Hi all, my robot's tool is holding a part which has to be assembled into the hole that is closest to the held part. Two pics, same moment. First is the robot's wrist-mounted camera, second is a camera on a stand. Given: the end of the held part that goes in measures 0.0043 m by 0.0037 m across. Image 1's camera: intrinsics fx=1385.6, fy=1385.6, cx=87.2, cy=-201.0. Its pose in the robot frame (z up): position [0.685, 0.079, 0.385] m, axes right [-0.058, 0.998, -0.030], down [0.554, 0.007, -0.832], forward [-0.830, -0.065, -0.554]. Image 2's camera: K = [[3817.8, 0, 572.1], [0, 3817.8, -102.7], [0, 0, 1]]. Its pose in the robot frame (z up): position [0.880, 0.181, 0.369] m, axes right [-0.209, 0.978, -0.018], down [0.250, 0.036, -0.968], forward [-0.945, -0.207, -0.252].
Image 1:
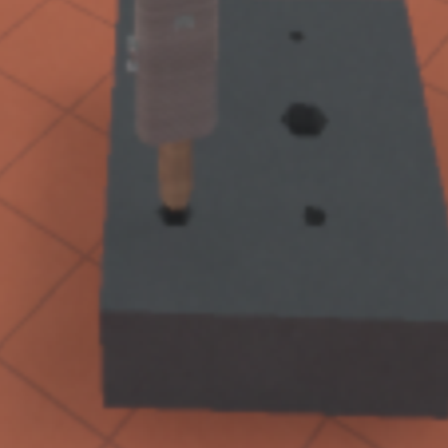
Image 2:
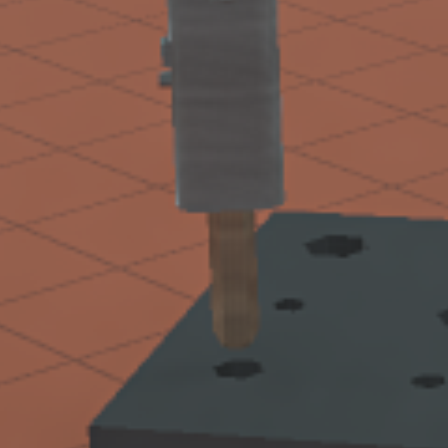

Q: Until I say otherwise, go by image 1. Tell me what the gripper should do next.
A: Roll the part 17° clockwise, as seen from its rear end. Then guide it straight in.
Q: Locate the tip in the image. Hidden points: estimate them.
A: (175, 201)
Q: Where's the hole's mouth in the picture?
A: (175, 212)
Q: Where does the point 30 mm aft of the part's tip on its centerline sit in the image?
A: (176, 31)
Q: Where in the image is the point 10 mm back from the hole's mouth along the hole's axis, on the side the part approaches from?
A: (175, 160)
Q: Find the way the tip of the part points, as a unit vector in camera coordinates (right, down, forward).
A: [0.03, 0.83, 0.55]
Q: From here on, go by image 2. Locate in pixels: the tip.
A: (236, 344)
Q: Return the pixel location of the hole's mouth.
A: (238, 369)
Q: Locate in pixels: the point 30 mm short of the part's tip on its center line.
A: (223, 33)
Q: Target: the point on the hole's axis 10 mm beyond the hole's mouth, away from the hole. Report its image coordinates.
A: (234, 267)
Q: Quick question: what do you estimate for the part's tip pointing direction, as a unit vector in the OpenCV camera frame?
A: [0.02, 0.97, 0.25]
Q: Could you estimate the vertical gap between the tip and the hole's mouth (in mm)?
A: 3 mm
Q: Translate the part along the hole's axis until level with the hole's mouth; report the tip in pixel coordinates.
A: (237, 370)
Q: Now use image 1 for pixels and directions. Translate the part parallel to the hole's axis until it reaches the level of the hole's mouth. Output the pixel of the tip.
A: (175, 214)
